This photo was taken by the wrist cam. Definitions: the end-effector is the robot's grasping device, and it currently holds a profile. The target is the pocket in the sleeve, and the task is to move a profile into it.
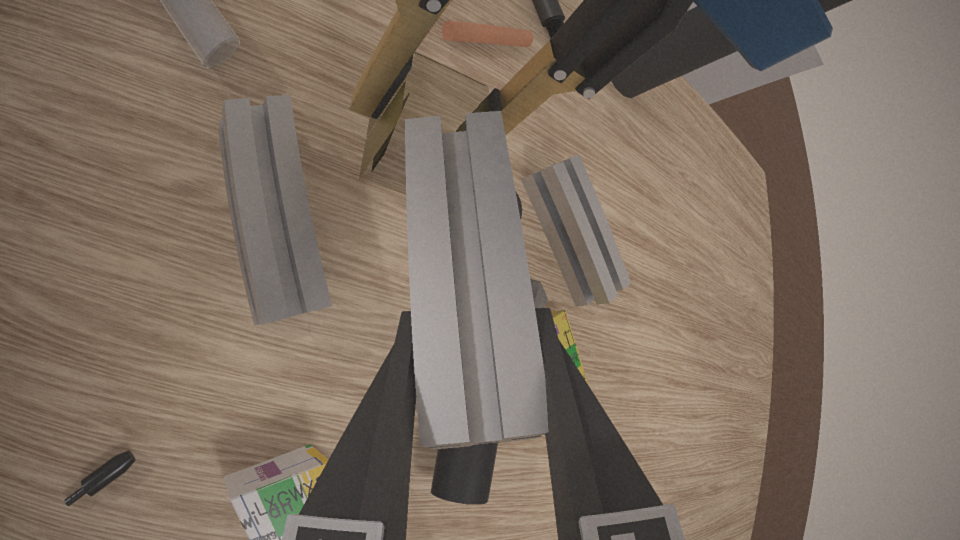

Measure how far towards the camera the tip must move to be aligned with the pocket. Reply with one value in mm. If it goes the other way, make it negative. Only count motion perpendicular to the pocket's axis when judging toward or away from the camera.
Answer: -18.8
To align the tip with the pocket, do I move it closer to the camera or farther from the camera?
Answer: Farther
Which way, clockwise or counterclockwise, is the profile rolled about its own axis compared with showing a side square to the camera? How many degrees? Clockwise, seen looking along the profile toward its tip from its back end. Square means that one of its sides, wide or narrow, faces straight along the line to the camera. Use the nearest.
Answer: 1 deg clockwise
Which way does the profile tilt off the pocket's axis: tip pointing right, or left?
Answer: Left
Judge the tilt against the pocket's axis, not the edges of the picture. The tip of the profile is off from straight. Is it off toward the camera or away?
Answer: toward
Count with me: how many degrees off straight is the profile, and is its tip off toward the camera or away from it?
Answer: 3 degrees, toward the camera.
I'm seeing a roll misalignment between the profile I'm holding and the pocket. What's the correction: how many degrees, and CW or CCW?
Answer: 34° CW
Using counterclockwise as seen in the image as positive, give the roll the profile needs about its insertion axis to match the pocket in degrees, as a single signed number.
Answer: -34
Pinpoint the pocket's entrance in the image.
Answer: [423, 167]
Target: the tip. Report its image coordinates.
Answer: [454, 144]
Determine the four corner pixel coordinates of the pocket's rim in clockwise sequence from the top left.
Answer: [405, 128], [479, 158], [438, 200], [370, 177]
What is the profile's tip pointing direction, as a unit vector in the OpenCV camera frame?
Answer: [-0.10, -0.91, 0.40]
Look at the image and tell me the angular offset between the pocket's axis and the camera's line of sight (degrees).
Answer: 50
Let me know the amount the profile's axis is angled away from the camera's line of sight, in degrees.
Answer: 50
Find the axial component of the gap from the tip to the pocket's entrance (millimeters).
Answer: 5.4
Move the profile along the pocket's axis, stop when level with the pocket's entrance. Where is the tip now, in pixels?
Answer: [455, 133]
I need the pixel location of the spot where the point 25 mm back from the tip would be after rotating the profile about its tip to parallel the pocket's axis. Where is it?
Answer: [454, 204]
